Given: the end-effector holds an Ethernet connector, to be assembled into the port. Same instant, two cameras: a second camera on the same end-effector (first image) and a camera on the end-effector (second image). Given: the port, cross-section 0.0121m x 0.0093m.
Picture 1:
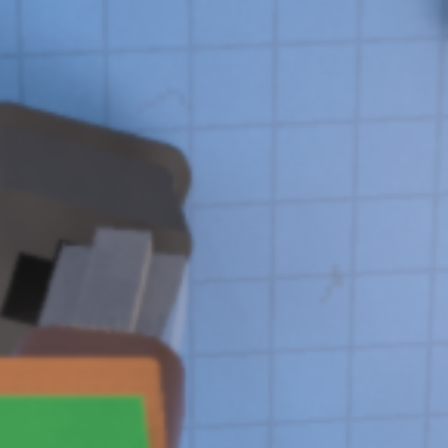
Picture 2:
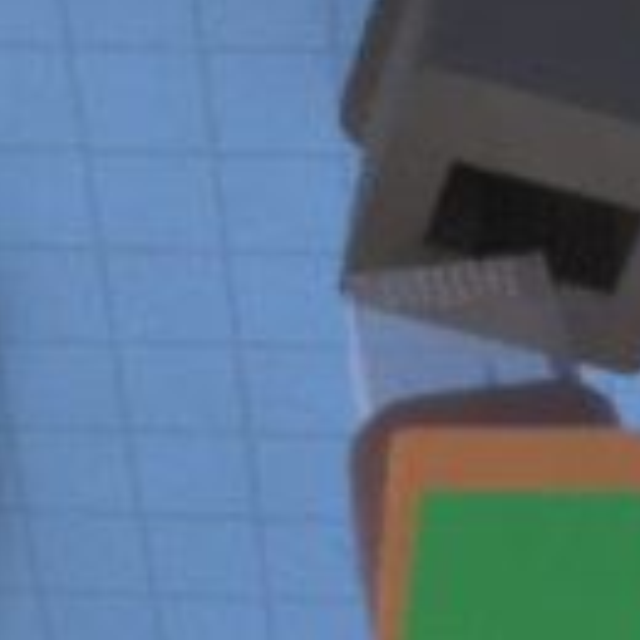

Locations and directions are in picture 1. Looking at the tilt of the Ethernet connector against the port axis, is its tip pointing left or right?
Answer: right
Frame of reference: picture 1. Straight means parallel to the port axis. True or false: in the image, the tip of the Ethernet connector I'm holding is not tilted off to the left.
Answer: True
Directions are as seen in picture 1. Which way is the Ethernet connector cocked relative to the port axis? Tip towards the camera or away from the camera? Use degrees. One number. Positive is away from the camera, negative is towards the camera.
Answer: -7
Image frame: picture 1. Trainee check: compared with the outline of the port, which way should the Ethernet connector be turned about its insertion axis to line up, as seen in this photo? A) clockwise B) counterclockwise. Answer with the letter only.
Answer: A
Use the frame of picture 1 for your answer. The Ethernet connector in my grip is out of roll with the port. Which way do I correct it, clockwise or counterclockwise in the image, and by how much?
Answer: Clockwise, by 17°.
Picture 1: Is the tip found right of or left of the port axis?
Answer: right
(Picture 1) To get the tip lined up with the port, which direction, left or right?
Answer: left
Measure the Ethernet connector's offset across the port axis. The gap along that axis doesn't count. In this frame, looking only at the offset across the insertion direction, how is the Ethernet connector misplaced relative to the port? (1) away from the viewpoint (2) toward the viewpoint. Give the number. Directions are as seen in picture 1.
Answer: 2
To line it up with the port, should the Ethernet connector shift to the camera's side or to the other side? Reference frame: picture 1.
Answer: the other side
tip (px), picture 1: x=125, y=278
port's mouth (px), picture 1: x=69, y=299
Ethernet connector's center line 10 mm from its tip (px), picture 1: x=109, y=344
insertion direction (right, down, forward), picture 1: [-0.06, -0.27, 0.96]
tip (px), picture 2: x=445, y=309
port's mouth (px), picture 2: x=534, y=228
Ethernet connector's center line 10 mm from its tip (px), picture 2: x=471, y=412
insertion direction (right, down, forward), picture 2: [0.06, -0.54, 0.84]
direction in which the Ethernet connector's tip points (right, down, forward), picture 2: [-0.17, -0.40, 0.90]
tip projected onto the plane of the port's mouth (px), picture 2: x=450, y=271
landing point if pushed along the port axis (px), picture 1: x=121, y=263
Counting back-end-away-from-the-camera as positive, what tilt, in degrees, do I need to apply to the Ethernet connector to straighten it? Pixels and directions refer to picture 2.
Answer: 10 degrees
